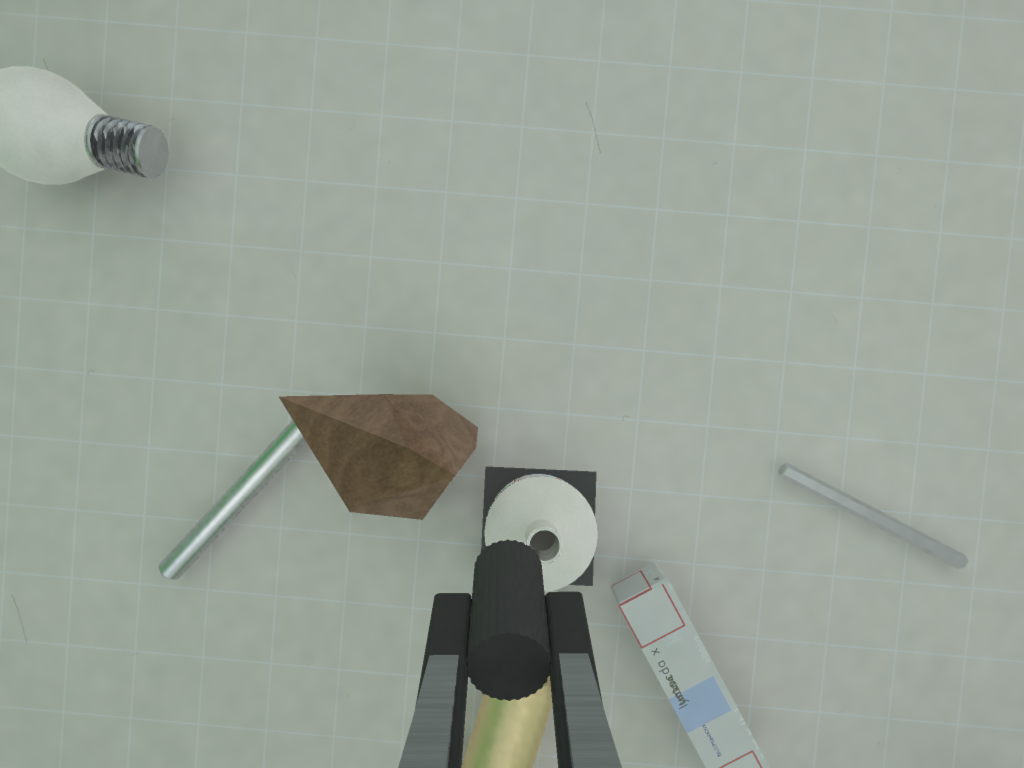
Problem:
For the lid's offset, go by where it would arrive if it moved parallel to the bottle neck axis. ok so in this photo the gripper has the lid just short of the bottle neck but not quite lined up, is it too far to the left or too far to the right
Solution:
too far to the left
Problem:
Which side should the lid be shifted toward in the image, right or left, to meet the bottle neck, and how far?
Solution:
Right, 10.0 mm
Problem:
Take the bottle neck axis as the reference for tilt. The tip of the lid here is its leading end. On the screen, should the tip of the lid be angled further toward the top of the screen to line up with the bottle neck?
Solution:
No
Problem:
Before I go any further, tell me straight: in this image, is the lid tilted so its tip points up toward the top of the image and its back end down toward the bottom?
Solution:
Yes
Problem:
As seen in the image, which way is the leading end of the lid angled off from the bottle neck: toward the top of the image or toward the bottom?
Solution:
top
